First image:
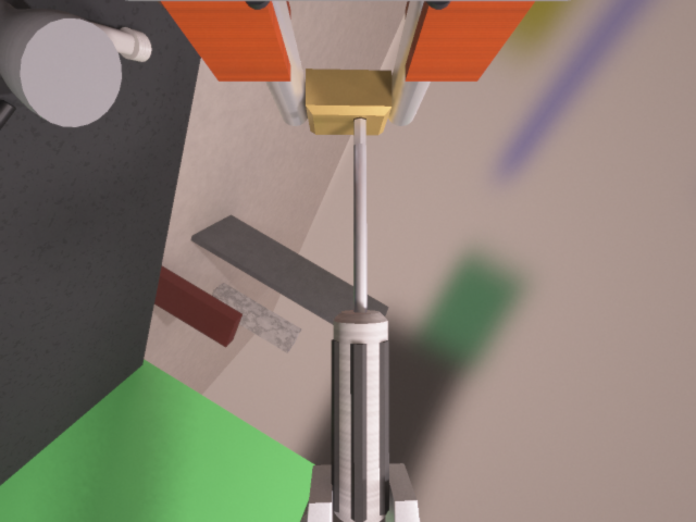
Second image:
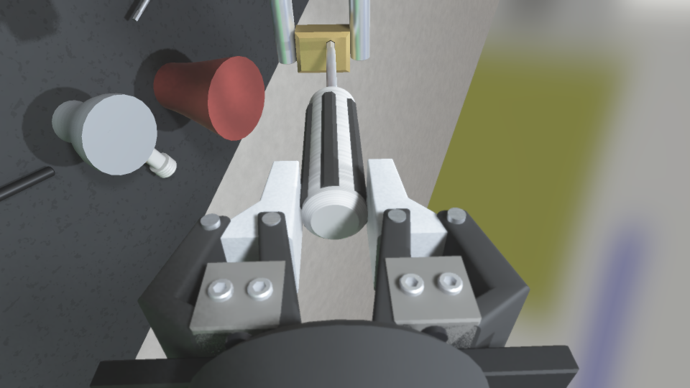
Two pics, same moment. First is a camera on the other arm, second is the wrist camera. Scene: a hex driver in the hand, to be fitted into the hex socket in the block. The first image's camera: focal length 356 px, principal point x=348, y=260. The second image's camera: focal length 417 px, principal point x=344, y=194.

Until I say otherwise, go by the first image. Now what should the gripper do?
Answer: It's lined up and straight, so guide it straight in.
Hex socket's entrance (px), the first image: x=359, y=120
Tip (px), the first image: x=359, y=120
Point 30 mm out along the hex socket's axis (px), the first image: x=360, y=197
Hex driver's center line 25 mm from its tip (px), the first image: x=360, y=184
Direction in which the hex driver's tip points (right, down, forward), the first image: [0.00, -1.00, 0.03]
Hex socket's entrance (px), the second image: x=330, y=44
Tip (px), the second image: x=330, y=45
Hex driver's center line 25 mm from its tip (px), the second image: x=331, y=61
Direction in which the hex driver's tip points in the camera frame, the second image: [-0.04, -0.64, 0.77]
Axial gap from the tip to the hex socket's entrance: 0 mm
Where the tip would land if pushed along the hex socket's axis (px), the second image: x=330, y=44
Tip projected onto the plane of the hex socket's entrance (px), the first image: x=359, y=120
